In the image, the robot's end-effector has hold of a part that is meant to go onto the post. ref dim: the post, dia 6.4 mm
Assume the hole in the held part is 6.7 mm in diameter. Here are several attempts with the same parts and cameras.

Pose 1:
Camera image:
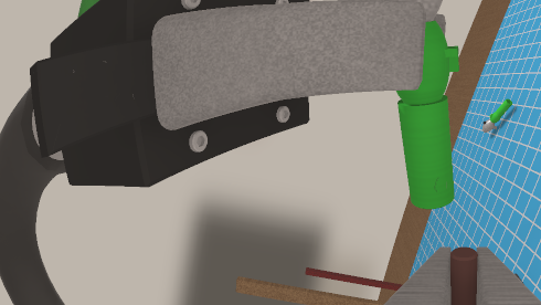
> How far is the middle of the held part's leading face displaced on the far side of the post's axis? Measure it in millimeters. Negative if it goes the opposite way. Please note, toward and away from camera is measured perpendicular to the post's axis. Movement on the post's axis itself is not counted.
9

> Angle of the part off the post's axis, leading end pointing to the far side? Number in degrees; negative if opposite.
10
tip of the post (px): [464, 252]

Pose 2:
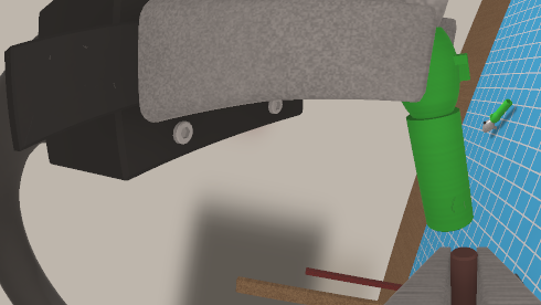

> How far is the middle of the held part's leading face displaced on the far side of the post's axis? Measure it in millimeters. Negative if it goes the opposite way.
1

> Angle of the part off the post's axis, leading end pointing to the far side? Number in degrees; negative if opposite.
7
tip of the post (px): [464, 252]

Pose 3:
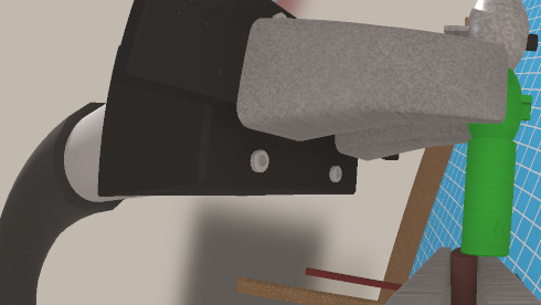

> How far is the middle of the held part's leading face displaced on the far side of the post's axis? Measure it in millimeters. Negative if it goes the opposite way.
-4

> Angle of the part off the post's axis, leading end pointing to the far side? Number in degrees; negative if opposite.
-22
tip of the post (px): [464, 252]

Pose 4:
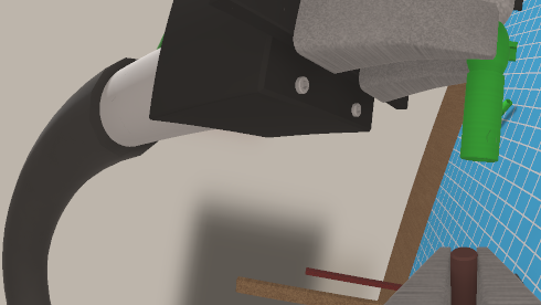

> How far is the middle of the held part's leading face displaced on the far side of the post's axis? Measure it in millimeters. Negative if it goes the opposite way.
24

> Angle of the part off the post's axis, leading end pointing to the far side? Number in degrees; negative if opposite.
-19
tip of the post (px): [464, 252]

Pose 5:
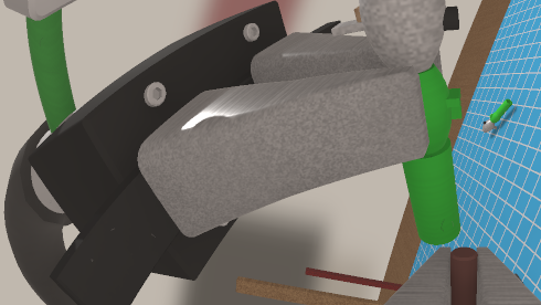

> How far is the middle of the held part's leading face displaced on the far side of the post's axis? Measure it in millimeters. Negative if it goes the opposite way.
7

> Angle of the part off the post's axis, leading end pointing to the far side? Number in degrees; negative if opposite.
20
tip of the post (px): [464, 252]

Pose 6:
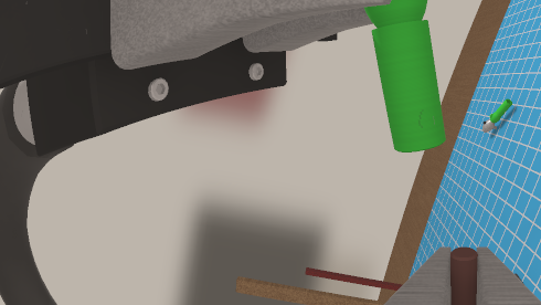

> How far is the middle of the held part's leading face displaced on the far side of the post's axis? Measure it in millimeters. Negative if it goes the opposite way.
-1

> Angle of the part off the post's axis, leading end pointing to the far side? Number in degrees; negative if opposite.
4
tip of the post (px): [464, 252]

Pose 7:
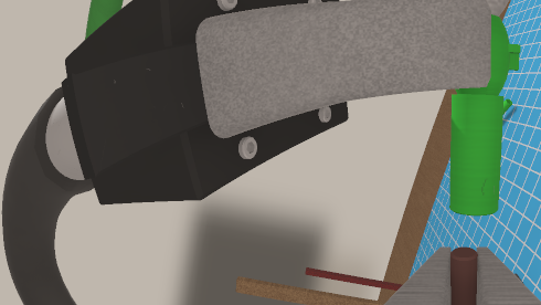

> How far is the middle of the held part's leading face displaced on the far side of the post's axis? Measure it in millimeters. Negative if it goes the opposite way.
0

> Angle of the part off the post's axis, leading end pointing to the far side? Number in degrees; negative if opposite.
-6
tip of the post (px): [464, 252]

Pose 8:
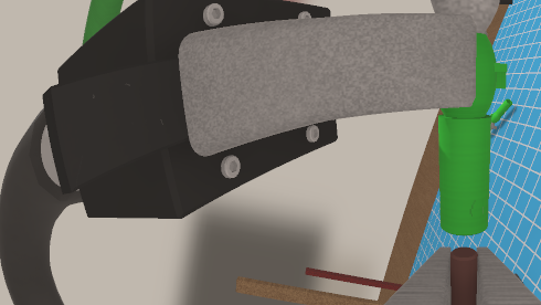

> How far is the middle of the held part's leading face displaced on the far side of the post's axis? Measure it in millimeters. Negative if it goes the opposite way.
0

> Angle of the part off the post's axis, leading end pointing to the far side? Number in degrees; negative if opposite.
0
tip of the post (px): [464, 252]
